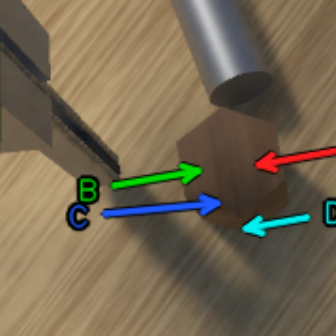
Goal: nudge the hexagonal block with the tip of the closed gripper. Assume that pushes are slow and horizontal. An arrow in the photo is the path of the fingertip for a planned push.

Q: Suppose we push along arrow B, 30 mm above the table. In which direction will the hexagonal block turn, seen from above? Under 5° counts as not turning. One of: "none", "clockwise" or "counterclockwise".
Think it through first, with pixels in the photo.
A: The push goes from [113, 185] to [197, 170].
In the photo, it goes mostly right.
The center of mass is at [236, 174]. Projected to the push's height, it's at [232, 164].
The push's line passes through the center of mass.
Pushing right, through the center of mass, slides it with almost no turn.
Answer: none
